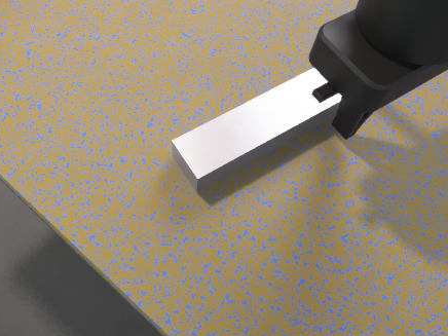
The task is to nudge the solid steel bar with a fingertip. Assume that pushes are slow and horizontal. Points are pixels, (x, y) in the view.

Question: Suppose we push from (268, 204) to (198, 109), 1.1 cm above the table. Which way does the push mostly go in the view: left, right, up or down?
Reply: up

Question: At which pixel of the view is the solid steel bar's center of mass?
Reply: (268, 121)

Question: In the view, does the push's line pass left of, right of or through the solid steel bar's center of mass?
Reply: Left of it

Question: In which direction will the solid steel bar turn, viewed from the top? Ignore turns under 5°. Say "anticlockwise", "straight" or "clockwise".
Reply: clockwise
